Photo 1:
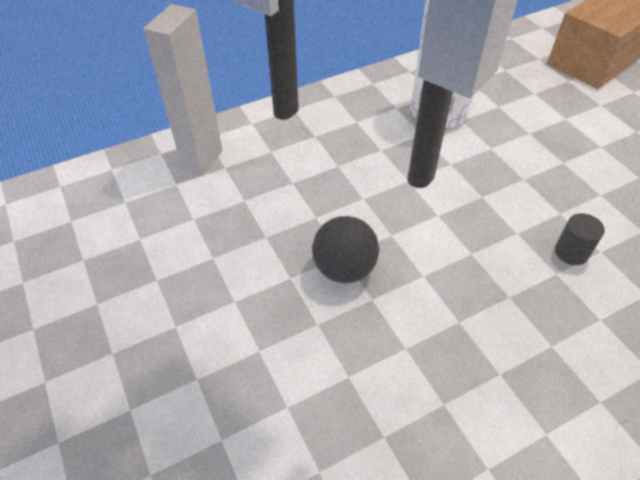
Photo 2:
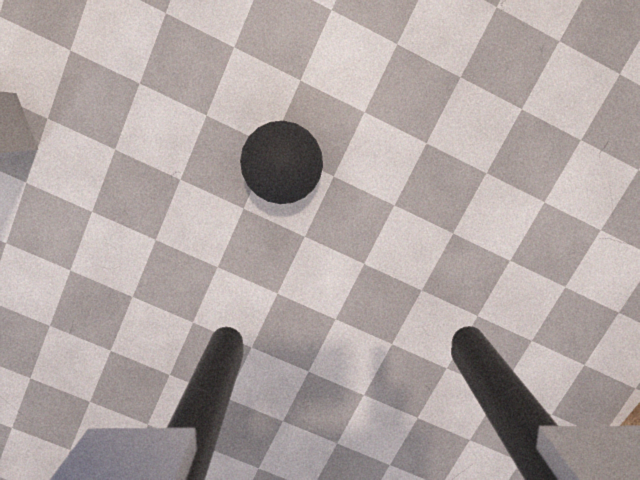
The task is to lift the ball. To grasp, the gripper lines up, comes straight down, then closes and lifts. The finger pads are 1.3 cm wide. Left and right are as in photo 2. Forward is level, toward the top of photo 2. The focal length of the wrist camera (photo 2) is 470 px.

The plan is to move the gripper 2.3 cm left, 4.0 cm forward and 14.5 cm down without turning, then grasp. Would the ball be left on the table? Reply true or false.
false

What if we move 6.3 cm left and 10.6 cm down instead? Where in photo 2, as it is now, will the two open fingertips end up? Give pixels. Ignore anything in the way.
(151, 253) and (271, 253)

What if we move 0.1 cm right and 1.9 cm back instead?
(249, 400) and (449, 399)

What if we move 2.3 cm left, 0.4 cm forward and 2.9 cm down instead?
(192, 298) and (365, 298)

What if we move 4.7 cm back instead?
(249, 479) and (440, 478)

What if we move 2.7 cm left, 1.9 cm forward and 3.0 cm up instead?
(102, 326) and (373, 326)

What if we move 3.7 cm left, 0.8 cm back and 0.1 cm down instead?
(125, 367) and (327, 366)

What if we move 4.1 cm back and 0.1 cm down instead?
(249, 460) and (440, 459)

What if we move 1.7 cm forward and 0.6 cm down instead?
(244, 284) and (448, 283)
